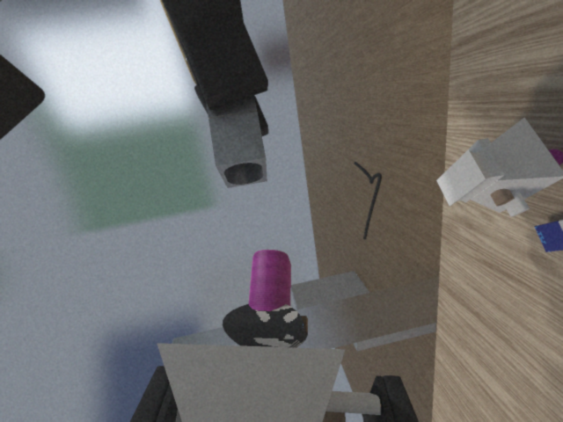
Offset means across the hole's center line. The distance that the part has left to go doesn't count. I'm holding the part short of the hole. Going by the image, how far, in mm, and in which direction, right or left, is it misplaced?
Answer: 4.6 mm, right
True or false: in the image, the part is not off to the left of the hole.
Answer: True
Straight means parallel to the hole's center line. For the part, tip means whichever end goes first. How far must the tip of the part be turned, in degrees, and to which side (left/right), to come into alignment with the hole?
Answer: 13 degrees, left
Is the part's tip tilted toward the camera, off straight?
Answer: No.
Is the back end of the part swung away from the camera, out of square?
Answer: No
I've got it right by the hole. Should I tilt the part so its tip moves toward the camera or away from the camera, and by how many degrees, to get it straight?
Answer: Tip toward the camera, 17°
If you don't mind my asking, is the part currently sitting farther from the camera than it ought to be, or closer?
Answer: farther
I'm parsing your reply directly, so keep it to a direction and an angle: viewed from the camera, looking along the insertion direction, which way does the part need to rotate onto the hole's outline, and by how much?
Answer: clockwise 8°
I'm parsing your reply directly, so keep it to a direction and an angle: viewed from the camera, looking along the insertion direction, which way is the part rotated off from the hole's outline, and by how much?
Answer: counterclockwise 8°
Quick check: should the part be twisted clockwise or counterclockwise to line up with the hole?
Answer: clockwise
